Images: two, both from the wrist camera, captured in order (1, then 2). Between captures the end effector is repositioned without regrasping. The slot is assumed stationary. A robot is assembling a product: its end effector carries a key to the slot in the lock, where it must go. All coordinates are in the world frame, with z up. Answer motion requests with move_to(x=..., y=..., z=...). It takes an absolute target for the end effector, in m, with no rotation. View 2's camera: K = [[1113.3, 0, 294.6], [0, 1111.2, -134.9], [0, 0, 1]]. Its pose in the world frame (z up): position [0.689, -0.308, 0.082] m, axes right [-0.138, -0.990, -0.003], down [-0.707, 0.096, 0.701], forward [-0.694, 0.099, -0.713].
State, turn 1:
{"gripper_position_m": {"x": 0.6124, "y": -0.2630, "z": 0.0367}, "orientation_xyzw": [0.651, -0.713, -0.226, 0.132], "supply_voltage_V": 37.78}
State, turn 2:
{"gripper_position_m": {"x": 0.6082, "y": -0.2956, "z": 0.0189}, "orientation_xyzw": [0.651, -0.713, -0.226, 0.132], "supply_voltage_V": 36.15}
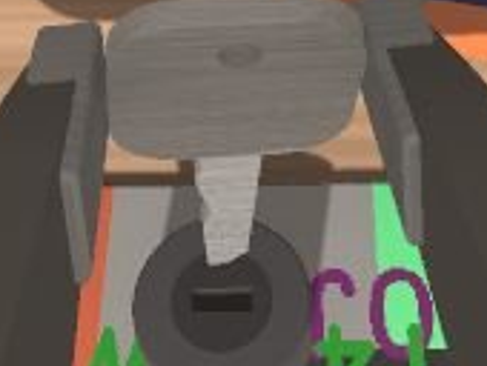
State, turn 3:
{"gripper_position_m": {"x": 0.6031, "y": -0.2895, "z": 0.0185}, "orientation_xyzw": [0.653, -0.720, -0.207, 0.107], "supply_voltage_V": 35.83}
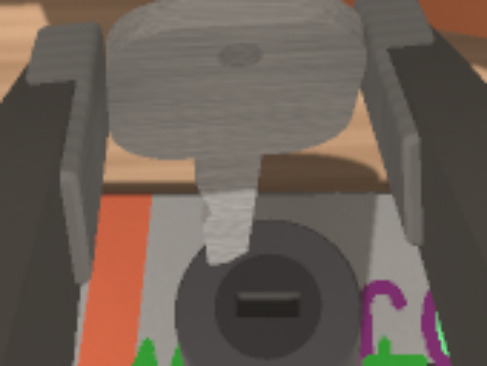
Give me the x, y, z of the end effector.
{"x": 0.6031, "y": -0.2895, "z": 0.0185}
